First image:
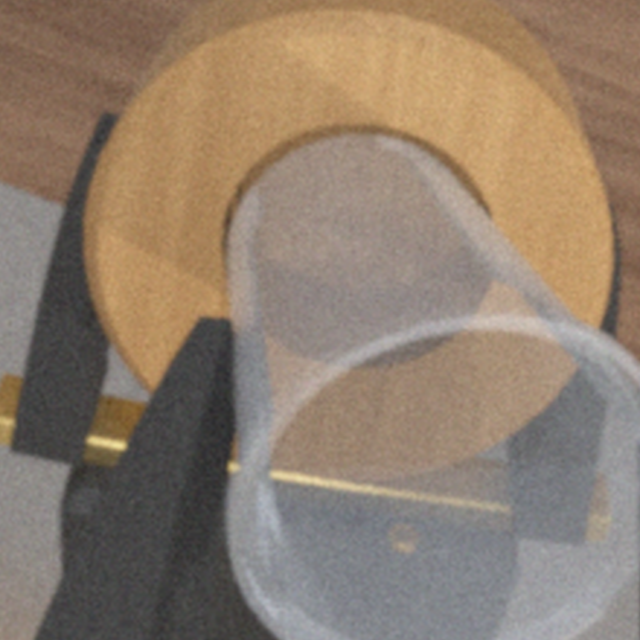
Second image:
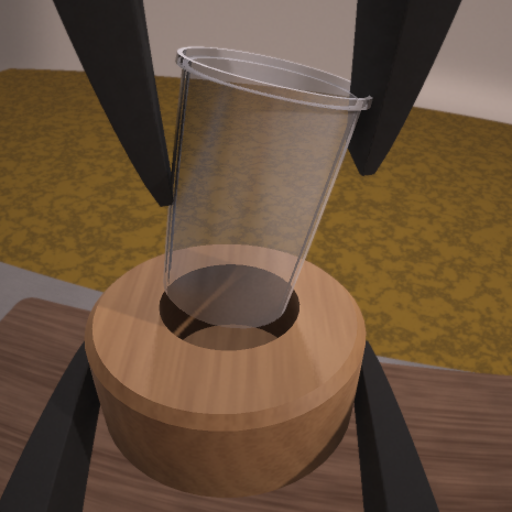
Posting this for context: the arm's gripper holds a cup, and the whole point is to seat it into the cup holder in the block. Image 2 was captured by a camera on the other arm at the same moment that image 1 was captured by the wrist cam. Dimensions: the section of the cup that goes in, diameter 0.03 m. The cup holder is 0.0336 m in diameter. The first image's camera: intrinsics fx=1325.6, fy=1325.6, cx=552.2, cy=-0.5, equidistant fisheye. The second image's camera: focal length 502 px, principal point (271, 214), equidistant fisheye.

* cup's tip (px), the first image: (353, 252)

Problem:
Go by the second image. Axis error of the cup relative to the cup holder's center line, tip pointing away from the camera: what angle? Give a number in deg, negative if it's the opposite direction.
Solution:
-2

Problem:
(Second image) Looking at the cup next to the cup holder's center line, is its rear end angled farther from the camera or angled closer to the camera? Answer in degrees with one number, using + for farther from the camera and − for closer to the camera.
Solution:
2
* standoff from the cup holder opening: 3.2 mm

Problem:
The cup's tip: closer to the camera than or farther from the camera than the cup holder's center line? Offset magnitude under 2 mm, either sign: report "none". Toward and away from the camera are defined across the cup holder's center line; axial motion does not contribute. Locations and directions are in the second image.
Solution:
none

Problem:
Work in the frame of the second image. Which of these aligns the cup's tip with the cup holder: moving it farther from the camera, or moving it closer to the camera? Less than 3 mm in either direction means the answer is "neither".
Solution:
neither
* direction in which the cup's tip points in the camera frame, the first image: [-0.31, -0.27, 0.91]
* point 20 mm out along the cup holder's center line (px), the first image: (353, 335)

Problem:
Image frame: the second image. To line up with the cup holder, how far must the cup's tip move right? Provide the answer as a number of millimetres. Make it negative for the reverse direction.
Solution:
0.7

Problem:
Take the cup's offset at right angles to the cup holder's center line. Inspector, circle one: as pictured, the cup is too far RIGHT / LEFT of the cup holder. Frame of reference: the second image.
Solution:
Left
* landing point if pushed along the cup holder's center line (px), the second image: (226, 299)
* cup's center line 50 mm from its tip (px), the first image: (456, 502)
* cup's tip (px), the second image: (225, 288)
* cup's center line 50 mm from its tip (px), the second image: (274, 79)
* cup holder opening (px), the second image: (229, 302)

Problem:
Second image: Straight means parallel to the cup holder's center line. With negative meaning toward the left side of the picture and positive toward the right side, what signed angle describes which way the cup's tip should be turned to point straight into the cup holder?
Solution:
+12°
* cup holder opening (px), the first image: (358, 251)
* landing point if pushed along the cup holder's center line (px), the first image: (354, 239)

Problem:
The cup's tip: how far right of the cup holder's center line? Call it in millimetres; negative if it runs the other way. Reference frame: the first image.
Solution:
-0.6

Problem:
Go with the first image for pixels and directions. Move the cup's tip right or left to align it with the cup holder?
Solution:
right
